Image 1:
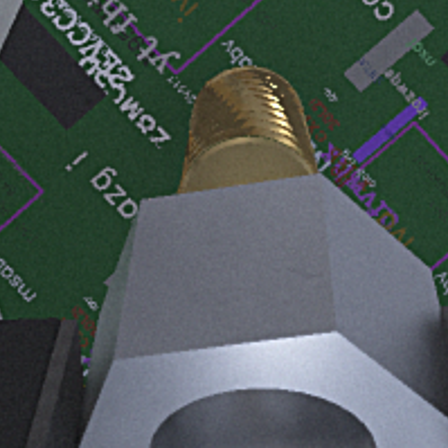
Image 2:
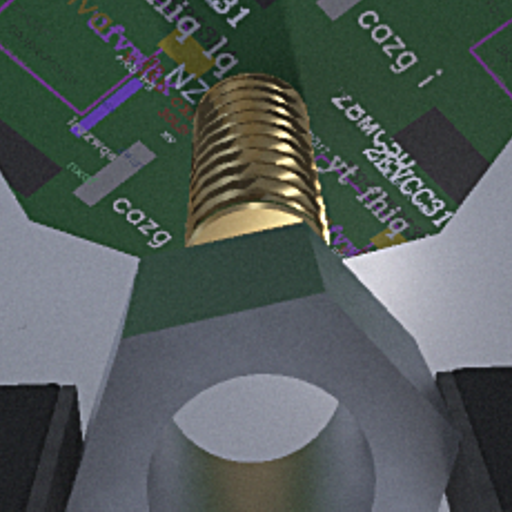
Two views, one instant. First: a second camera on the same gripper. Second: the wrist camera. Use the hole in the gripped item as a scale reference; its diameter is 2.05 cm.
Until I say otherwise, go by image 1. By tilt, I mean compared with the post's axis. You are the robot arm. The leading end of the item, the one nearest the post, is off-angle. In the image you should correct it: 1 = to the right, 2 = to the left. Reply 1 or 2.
2
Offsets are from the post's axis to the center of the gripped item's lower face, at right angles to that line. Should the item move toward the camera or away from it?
toward
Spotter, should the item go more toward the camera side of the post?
Yes
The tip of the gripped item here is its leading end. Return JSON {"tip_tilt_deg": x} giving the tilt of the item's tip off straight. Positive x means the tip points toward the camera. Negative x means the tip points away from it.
{"tip_tilt_deg": 21}
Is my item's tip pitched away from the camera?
No.
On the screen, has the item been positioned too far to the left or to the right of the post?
It has been positioned too far to the right.
